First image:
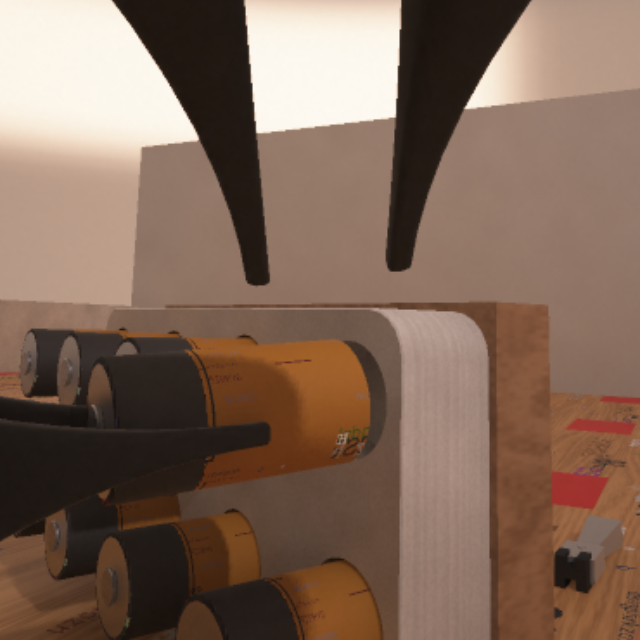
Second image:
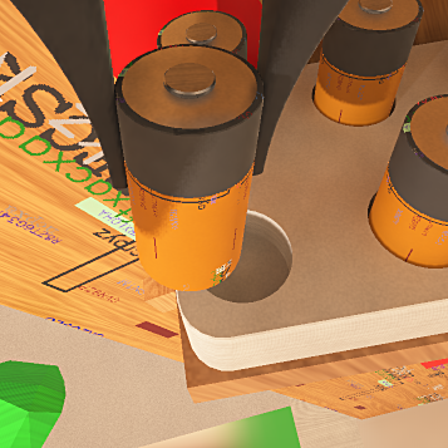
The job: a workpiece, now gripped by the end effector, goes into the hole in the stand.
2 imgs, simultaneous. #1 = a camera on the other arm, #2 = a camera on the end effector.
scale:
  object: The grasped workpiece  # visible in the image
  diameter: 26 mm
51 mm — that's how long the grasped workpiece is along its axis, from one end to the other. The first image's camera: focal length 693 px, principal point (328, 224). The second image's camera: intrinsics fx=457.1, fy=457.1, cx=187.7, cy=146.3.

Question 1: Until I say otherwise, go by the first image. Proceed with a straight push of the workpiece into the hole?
Not yet. Tilt the workpiece's back end 3.4 degrees up in the image and 7.2 degrees toward the camera, pivoting on its tip. Move the workpiece 13 mm away from the camera. Then guide it straight in.
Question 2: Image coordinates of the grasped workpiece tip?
(338, 399)
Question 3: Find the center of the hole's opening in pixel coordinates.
(348, 399)
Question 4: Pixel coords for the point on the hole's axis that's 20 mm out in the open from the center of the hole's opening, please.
(278, 403)
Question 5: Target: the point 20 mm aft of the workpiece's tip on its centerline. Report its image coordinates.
(253, 410)
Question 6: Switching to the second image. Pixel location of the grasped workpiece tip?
(189, 244)
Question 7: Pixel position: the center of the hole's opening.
(240, 253)
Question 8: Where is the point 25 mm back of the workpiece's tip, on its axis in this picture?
(189, 178)
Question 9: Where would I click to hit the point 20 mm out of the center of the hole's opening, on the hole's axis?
(239, 215)
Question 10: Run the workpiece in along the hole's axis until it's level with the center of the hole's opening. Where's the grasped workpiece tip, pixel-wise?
(194, 267)
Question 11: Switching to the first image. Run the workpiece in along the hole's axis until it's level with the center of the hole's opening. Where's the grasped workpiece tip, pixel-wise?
(385, 397)
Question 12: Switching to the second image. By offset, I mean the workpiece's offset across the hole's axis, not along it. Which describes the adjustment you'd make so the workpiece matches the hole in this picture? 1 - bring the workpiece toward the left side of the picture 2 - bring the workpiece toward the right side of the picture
2
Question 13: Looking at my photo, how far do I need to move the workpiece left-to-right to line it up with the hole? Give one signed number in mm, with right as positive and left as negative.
+13 mm
